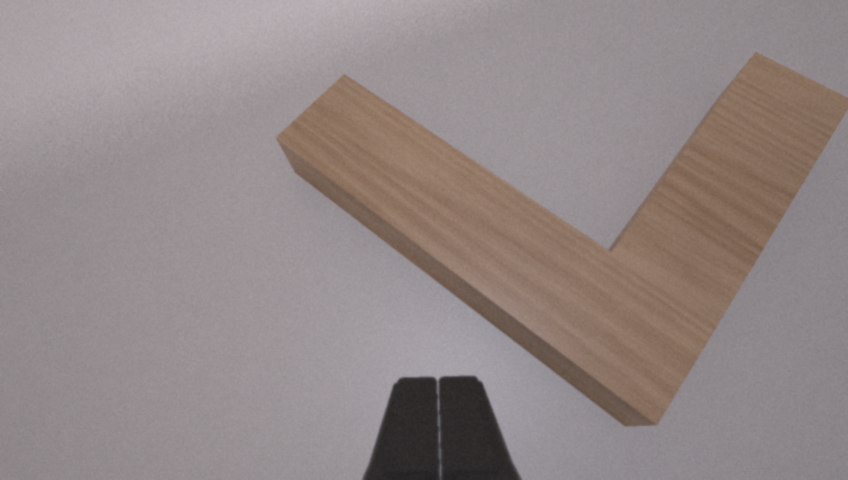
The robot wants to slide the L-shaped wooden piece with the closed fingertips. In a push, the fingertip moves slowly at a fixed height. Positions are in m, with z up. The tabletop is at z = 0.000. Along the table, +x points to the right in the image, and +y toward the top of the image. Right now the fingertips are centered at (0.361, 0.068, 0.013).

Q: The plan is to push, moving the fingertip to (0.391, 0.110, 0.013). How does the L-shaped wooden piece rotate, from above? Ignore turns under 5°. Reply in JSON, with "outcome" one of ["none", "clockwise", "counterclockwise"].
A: {"outcome": "none"}

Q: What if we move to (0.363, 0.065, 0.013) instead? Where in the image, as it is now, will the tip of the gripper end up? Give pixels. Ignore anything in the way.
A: (446, 427)

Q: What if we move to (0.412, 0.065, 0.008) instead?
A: (646, 429)

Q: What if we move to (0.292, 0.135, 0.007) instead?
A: (213, 183)
